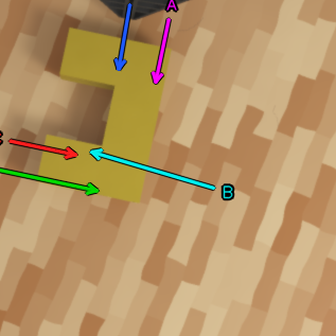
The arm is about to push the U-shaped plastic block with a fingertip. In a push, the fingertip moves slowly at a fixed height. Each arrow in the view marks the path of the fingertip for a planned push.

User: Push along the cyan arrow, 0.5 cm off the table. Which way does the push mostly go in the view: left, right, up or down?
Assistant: left

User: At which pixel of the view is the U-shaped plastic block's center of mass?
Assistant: [110, 118]

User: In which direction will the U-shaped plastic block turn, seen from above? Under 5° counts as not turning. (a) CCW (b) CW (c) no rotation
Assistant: b
